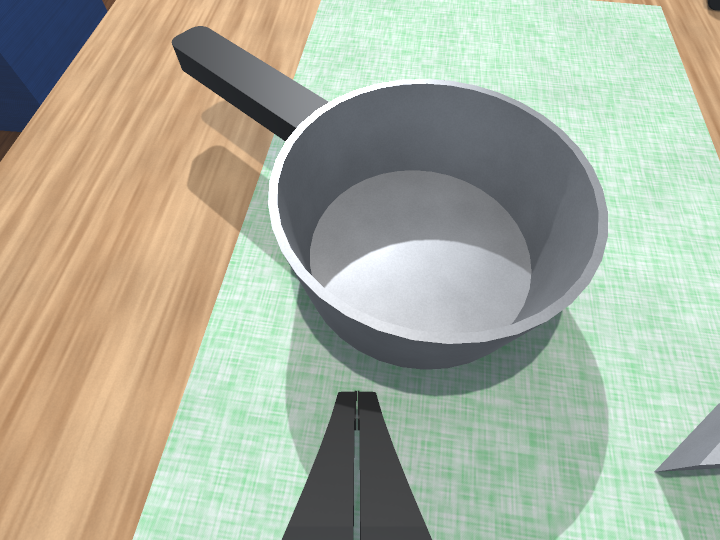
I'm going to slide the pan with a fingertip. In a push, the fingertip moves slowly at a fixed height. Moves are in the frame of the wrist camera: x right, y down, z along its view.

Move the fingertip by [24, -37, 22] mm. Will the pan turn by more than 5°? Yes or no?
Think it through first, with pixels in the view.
The push goes from [357, 396] to [413, 292].
In the view, it goes mostly up.
The center of mass is at [412, 225].
The push's line passes right of the center of mass.
Pushing up, right of the center of mass, turns it counterclockwise.
Answer: Yes

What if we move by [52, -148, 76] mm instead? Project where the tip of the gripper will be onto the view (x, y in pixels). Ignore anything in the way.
[453, 84]
